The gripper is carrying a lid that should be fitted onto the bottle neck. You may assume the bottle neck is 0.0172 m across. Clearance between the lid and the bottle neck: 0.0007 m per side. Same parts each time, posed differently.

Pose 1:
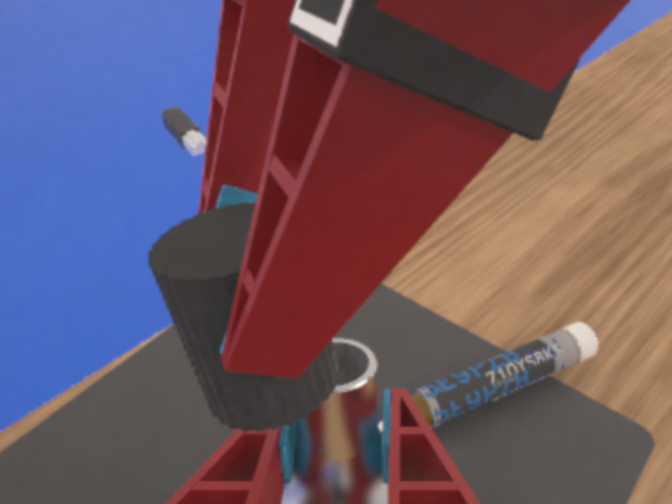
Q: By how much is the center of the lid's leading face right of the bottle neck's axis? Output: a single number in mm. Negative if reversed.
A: -11.1
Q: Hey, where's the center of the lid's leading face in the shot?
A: (273, 382)
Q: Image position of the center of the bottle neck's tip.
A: (333, 363)
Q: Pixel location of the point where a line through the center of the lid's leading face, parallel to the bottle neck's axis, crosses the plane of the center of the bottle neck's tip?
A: (276, 396)
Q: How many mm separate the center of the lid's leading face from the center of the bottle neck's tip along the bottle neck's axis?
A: 3.4 mm

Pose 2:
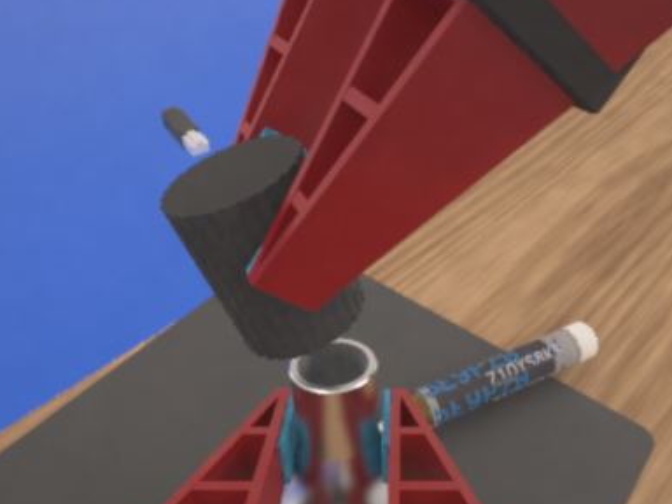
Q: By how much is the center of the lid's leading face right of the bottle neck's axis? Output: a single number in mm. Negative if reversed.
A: -4.5
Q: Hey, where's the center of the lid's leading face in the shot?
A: (304, 313)
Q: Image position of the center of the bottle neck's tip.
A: (333, 363)
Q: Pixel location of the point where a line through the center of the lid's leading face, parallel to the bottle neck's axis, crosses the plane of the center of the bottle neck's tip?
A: (309, 365)
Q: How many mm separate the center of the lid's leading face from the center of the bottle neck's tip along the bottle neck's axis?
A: 12.0 mm
